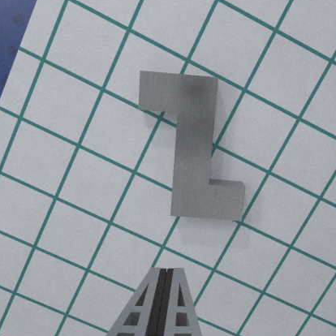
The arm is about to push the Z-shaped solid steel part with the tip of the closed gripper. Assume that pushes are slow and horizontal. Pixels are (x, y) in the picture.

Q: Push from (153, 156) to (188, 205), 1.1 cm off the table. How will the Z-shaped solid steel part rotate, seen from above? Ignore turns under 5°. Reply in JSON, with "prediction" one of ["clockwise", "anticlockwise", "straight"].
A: {"prediction": "anticlockwise"}
